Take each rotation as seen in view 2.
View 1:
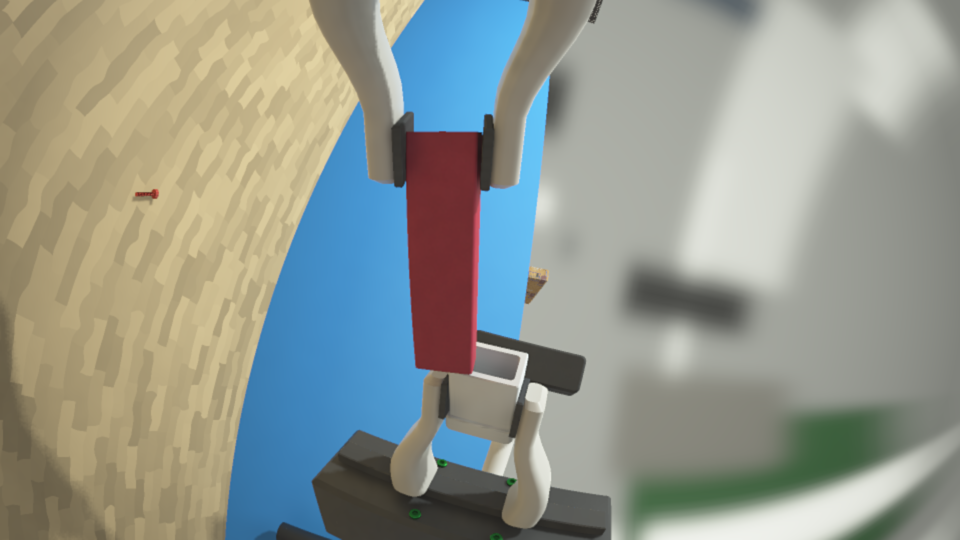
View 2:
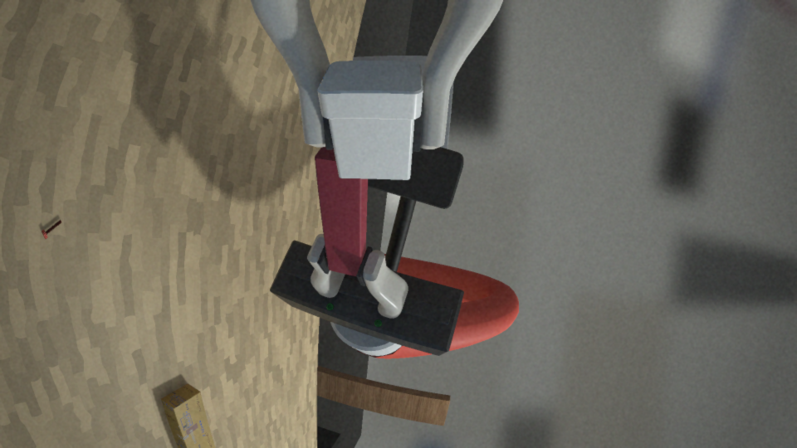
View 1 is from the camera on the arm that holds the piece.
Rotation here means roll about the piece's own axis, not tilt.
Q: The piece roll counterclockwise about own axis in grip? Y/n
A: Yes

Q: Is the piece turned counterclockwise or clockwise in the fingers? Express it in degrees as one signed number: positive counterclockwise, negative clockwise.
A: 7.3
